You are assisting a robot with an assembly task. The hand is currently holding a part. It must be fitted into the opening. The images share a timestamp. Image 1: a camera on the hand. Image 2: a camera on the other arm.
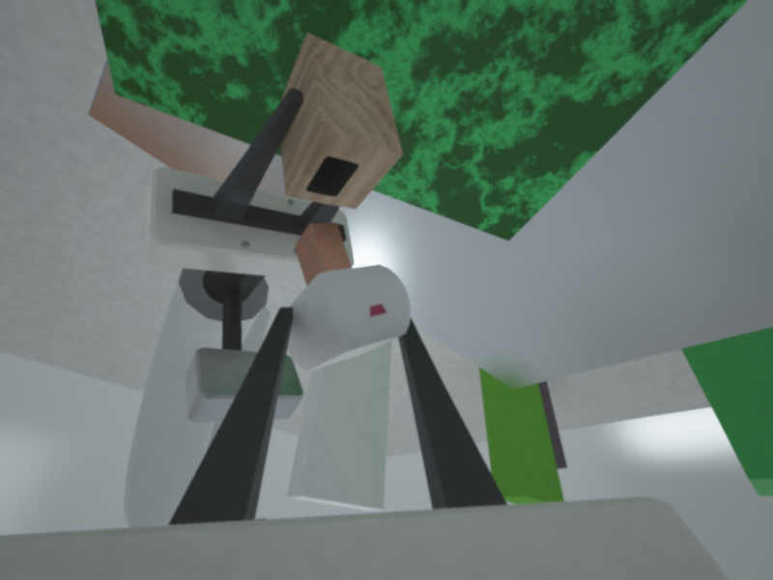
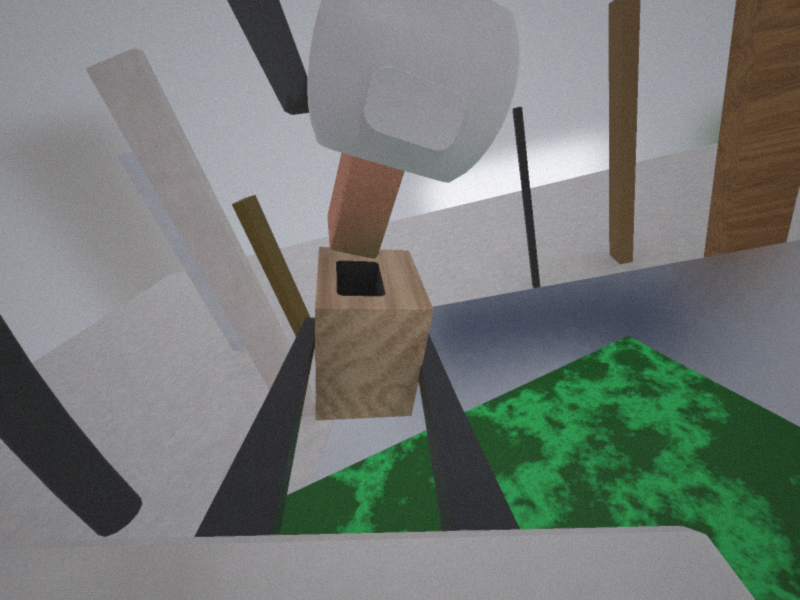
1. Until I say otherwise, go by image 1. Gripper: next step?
Tilt the part's rear end 10 degrees left and 6 degrees towards the camera, pivoting on its leading end. Turn it 2 degrees clockwise, as seen from its rear end. Shift the part 1.2 cm right and 1.1 cm towards the camera. Then guide it straight in.
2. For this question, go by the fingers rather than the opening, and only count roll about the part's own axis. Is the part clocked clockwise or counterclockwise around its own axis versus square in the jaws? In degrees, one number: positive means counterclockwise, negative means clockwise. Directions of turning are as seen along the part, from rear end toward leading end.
-23
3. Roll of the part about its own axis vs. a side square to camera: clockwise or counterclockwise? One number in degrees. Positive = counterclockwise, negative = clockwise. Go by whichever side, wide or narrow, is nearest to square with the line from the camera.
-28
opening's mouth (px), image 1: (331, 178)
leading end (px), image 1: (314, 234)
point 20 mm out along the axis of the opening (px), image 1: (337, 215)
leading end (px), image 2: (350, 237)
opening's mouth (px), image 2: (359, 277)
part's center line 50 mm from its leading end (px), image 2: (402, 41)
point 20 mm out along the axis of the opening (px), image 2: (362, 225)
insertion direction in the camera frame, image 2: [-0.12, 0.84, 0.53]
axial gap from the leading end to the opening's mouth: 2.2 cm
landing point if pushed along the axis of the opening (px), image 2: (347, 299)
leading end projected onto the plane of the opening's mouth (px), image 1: (309, 195)
